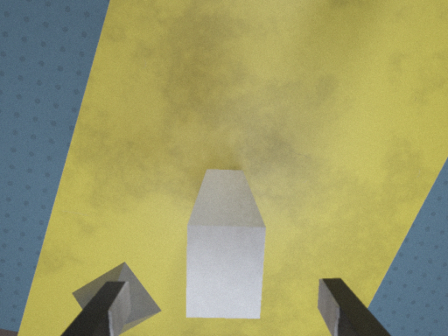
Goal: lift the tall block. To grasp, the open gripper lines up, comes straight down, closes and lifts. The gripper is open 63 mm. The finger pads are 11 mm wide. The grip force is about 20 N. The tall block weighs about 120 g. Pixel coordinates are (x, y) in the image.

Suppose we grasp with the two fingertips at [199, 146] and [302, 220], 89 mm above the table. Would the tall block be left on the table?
Yes.
